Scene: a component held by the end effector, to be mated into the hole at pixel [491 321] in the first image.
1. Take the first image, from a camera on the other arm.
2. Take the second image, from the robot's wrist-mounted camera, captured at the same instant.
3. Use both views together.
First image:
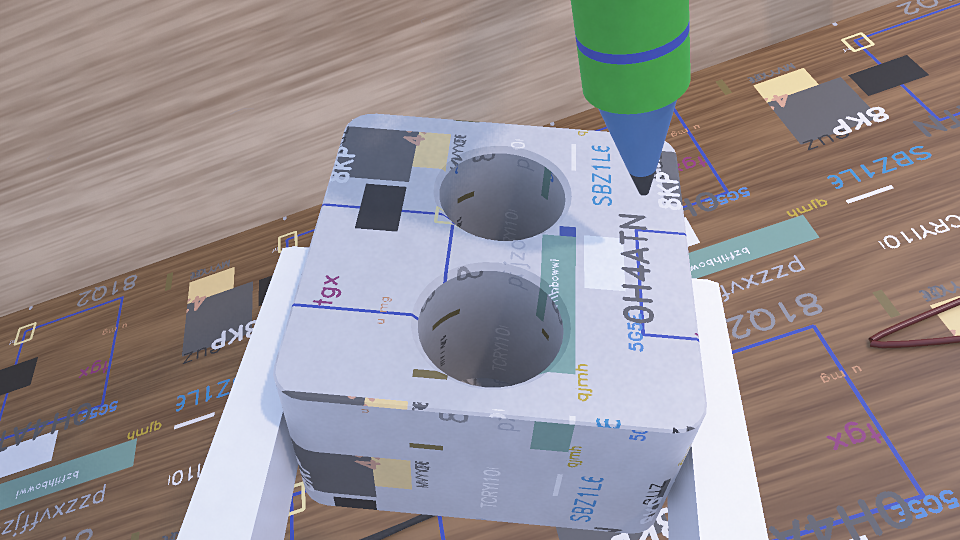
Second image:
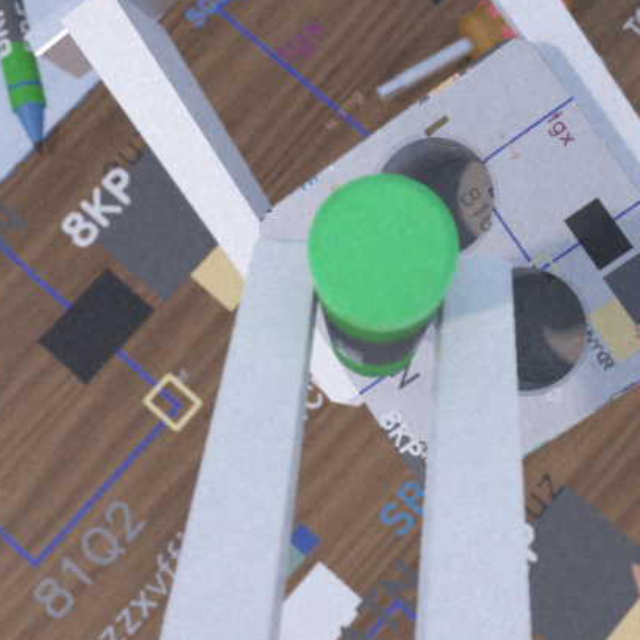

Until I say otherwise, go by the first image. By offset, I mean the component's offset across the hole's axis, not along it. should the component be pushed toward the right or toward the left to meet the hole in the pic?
toward the left

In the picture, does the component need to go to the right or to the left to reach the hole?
It needs to go to the left.

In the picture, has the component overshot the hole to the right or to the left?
It has overshot to the right.

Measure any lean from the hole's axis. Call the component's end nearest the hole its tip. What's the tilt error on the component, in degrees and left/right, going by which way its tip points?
14° right

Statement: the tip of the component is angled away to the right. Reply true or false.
true

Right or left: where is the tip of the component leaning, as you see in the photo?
right

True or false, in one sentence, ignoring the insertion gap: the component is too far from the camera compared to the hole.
True, it is too far from the camera.
